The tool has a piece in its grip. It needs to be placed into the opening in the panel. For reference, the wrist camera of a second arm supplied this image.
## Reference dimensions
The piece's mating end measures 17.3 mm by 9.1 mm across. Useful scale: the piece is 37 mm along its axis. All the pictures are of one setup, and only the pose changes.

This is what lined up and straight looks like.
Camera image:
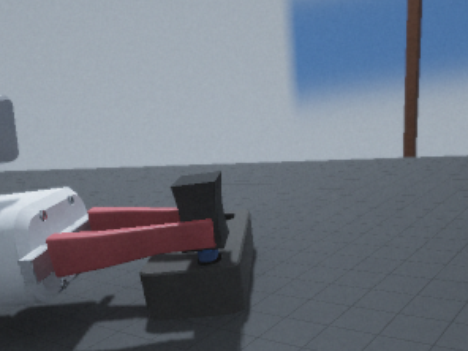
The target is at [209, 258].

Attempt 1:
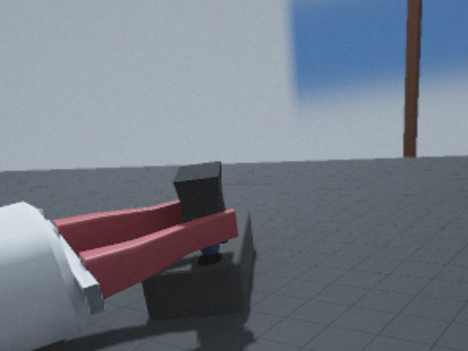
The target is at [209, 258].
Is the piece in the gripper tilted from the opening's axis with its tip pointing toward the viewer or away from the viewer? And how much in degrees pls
Away, 5 deg

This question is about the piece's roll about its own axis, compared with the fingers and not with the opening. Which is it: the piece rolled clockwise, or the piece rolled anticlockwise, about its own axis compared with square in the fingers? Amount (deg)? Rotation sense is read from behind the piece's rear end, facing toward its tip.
Clockwise, 29 deg

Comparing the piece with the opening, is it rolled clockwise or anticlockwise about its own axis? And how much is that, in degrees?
Anticlockwise, 3 deg

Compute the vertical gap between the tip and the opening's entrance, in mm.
5 mm

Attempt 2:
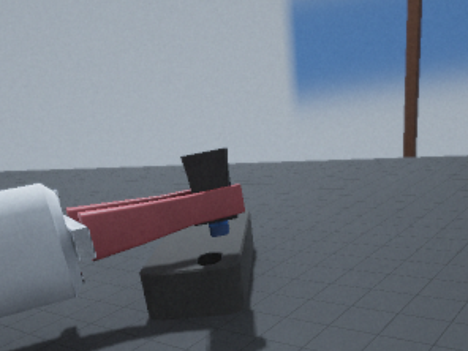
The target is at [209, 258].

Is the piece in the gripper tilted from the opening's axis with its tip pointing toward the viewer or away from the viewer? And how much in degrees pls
Toward, 6 deg

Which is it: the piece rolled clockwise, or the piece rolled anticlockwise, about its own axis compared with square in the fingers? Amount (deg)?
Clockwise, 24 deg

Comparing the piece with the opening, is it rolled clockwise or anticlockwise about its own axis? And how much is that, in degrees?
Anticlockwise, 4 deg

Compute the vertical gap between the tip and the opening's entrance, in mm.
12 mm

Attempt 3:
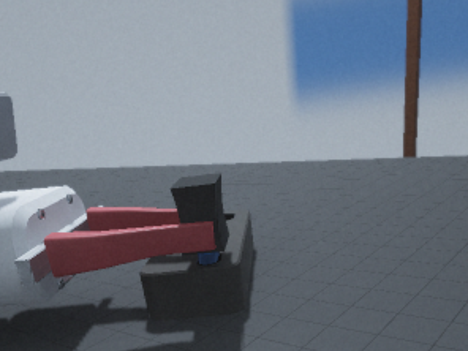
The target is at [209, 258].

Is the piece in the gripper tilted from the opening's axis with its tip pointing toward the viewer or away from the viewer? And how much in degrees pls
0 deg

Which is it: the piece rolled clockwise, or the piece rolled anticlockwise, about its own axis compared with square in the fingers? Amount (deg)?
0 deg

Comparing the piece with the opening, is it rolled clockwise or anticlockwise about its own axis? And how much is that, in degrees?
0 deg

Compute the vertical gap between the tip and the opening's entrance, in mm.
1 mm

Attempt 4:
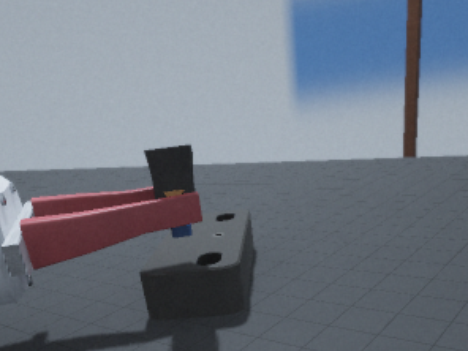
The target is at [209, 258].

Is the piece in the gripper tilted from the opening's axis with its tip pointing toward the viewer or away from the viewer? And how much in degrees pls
Toward, 12 deg

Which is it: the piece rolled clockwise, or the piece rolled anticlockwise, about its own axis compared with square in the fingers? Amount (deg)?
Clockwise, 12 deg

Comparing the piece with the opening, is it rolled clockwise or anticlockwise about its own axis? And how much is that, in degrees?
Anticlockwise, 9 deg

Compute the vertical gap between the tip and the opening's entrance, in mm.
15 mm

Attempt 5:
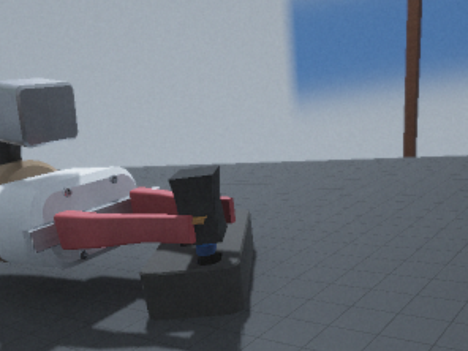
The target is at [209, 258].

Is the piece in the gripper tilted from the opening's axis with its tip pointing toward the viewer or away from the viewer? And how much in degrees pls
0 deg

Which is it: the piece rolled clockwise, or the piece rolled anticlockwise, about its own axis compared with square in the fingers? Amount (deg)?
Anticlockwise, 27 deg

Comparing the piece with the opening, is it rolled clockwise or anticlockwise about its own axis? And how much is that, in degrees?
0 deg

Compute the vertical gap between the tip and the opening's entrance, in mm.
4 mm

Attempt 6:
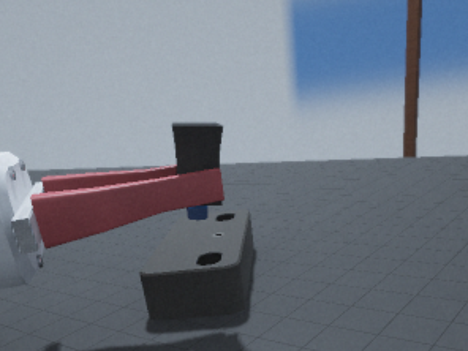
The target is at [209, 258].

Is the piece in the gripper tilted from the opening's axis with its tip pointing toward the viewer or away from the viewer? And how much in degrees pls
0 deg

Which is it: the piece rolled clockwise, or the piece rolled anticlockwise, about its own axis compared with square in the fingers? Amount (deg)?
Clockwise, 10 deg

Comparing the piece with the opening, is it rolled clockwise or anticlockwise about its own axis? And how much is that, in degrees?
Anticlockwise, 10 deg

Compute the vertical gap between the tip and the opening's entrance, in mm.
25 mm

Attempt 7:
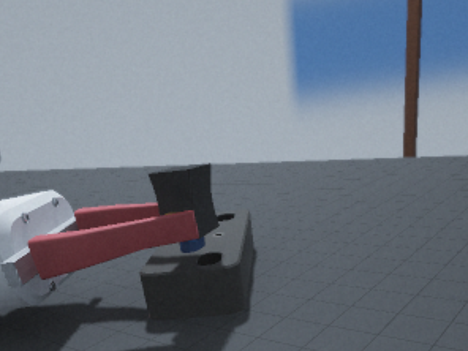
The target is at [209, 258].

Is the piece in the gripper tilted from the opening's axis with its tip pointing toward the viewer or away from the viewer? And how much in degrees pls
Toward, 4 deg

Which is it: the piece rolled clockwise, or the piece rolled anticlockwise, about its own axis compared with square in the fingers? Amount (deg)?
Clockwise, 12 deg

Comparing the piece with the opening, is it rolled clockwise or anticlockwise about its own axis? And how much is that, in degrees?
Clockwise, 12 deg

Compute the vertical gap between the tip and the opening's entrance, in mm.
6 mm
